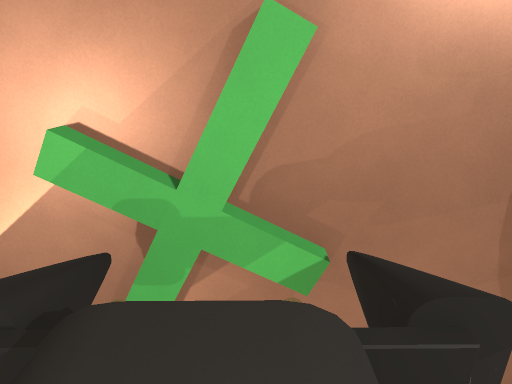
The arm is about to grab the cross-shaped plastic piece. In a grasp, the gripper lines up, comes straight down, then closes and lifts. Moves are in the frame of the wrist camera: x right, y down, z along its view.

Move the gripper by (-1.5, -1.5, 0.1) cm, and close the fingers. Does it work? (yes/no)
yes
